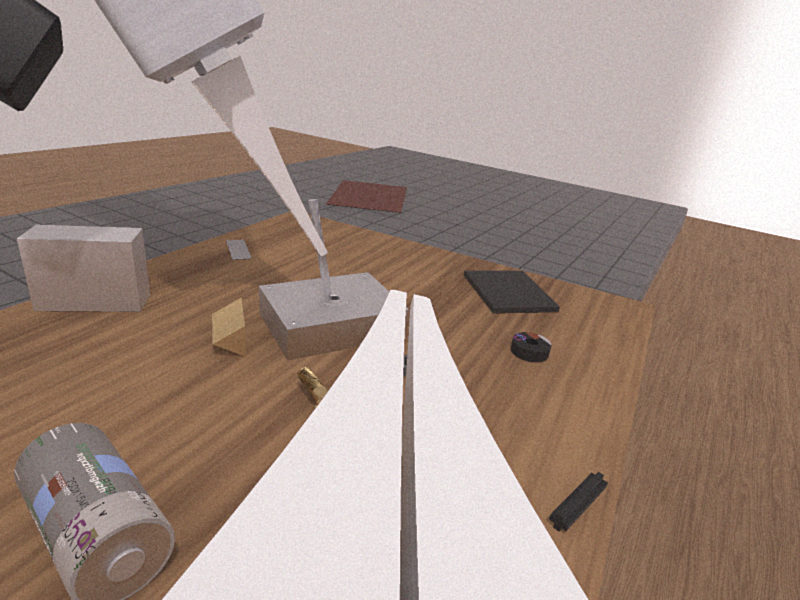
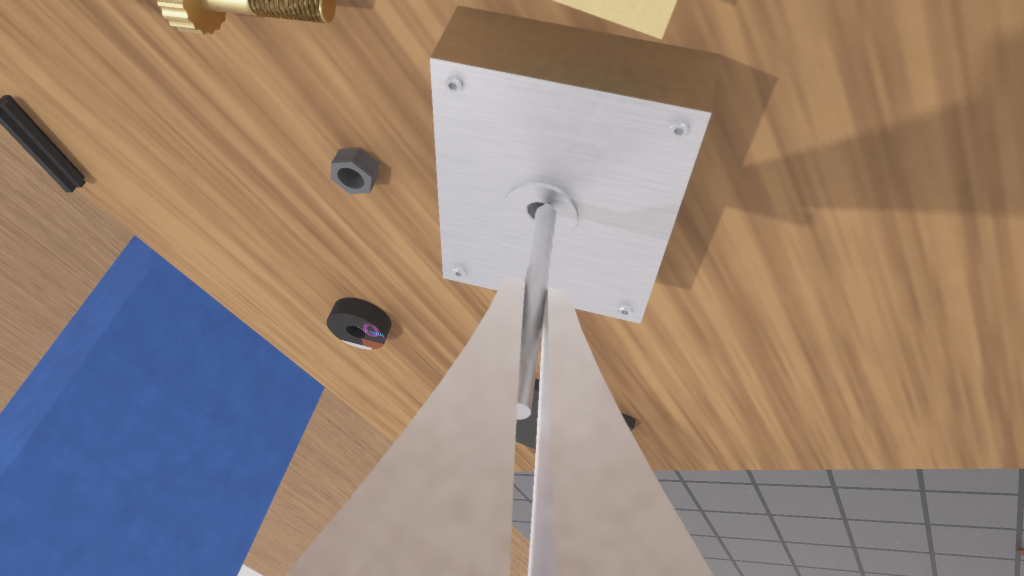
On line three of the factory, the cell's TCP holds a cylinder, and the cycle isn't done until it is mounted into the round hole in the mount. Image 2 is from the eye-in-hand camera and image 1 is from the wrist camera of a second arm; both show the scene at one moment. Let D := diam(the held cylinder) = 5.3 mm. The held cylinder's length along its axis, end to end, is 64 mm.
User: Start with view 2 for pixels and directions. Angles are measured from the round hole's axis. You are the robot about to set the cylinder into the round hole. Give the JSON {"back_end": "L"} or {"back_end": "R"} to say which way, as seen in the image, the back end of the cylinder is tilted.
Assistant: {"back_end": "R"}
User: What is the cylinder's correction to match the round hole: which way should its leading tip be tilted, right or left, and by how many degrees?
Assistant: Right, 5 degrees
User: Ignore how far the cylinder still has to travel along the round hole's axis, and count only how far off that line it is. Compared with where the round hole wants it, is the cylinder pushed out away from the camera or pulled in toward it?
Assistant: Pulled in
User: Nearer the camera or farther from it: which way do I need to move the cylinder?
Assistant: Farther from it.
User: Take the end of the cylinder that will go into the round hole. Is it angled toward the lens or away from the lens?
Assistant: Away from the lens
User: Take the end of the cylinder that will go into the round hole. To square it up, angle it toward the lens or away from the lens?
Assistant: Toward the lens
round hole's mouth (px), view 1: (334, 297)
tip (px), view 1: (328, 296)
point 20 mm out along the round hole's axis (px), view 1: (335, 269)
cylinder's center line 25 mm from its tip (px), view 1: (322, 260)
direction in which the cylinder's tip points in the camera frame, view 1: [0.10, 0.91, 0.41]
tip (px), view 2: (547, 205)
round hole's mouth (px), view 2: (540, 213)
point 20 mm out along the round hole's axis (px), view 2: (521, 271)
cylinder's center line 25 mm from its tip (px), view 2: (537, 272)
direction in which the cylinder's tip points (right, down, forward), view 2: [0.13, -0.70, 0.71]
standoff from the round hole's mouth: 0.0003 m
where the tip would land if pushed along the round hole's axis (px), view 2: (547, 205)
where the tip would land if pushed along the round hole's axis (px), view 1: (328, 297)
